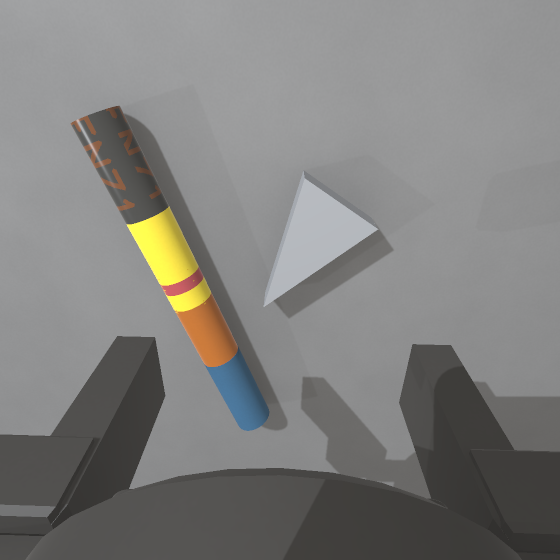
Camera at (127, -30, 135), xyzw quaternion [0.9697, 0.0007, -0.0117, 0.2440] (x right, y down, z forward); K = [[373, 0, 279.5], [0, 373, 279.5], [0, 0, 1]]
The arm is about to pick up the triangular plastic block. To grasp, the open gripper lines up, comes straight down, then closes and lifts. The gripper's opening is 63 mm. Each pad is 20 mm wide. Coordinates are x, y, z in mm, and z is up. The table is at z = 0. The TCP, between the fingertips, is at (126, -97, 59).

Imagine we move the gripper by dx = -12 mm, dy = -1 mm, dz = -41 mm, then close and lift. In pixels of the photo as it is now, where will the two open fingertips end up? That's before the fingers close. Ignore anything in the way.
(163, 288) and (338, 292)

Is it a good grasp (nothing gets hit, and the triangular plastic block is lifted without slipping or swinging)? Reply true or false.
false

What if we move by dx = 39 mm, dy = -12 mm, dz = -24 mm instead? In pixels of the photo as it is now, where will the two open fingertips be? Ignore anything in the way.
(305, 343) and (495, 348)

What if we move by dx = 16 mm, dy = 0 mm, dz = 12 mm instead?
(214, 398) and (485, 406)

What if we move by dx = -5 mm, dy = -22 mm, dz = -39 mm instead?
(188, 339) and (354, 343)

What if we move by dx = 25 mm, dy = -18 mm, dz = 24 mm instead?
(250, 497) and (531, 506)
